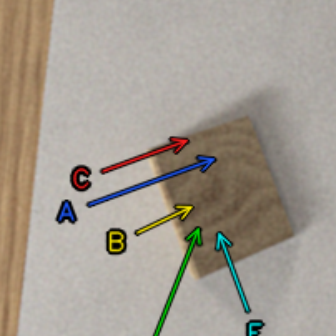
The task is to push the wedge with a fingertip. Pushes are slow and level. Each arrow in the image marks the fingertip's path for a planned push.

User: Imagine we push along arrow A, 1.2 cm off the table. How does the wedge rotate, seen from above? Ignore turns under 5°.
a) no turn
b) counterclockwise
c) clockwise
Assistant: c
